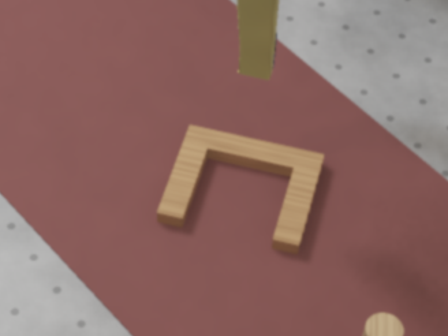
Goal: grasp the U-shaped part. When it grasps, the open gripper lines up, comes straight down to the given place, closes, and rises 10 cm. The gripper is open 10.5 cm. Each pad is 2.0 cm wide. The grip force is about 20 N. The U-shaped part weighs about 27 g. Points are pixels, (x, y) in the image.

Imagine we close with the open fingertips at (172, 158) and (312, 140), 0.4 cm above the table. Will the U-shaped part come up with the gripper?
No.
